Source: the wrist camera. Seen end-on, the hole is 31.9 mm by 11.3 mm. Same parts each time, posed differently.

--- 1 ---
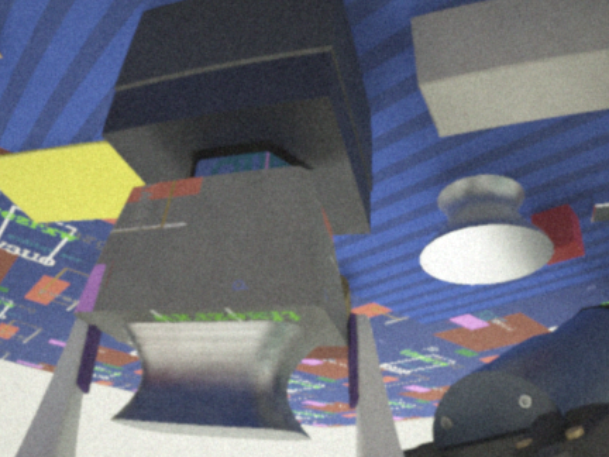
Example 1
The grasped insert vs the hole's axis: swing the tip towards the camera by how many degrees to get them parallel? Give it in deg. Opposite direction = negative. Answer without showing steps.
0

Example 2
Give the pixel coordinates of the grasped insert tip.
(239, 166)

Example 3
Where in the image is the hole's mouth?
(237, 161)

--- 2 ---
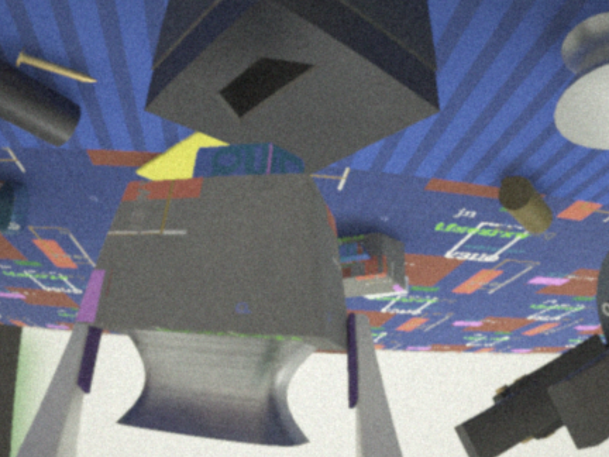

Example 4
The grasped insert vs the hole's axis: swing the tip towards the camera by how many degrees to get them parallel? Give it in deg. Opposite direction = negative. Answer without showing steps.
-5

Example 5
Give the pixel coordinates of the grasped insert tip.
(240, 152)

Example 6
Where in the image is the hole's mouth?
(257, 87)

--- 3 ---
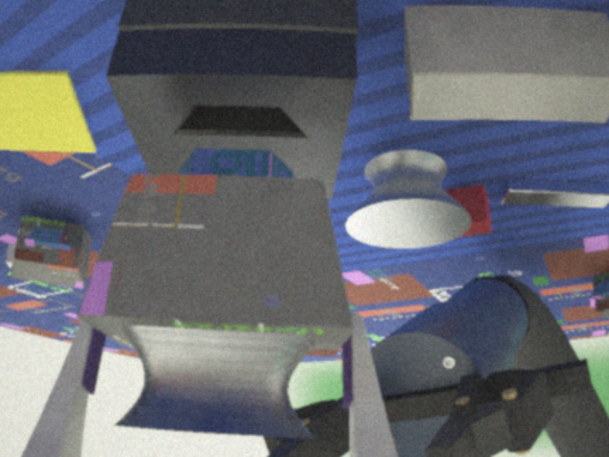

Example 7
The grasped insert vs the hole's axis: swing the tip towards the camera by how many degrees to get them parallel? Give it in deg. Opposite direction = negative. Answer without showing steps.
0

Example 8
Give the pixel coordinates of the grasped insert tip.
(234, 158)

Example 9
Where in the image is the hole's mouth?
(238, 121)

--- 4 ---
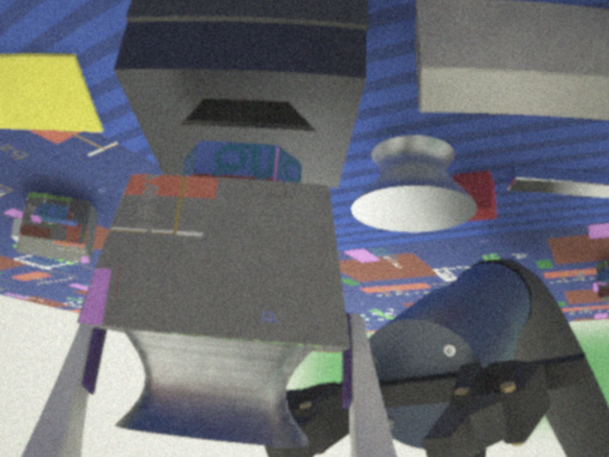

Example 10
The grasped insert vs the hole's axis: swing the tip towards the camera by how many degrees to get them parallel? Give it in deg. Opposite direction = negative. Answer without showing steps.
-4

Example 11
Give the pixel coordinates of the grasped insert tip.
(240, 150)

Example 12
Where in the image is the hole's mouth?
(246, 114)

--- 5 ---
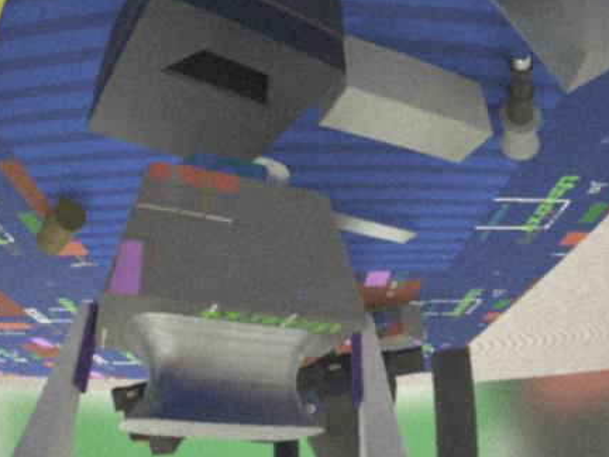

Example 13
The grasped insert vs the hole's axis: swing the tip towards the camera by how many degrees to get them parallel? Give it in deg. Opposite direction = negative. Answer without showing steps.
+2

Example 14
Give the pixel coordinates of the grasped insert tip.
(227, 168)

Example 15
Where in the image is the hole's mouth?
(226, 77)

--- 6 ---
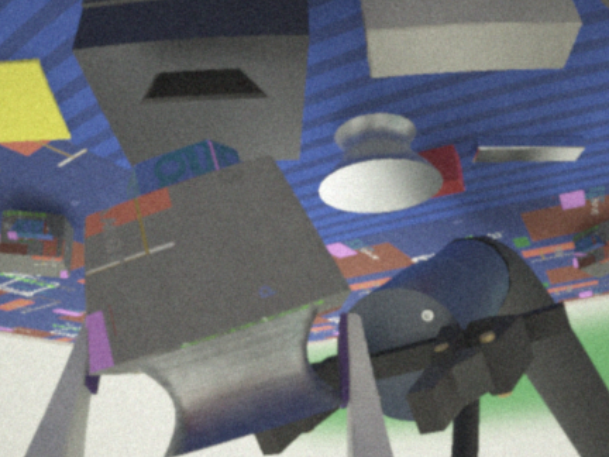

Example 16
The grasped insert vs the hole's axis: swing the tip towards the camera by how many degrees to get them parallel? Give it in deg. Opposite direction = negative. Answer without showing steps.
-2

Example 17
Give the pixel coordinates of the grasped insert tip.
(175, 158)

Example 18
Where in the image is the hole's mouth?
(200, 85)

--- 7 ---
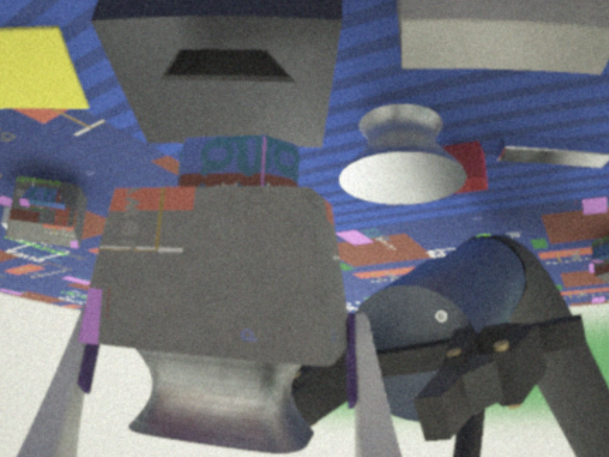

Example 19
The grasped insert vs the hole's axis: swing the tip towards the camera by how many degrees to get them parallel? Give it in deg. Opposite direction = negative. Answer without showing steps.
-15

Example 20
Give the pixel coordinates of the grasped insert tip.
(231, 140)

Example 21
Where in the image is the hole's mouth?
(224, 65)
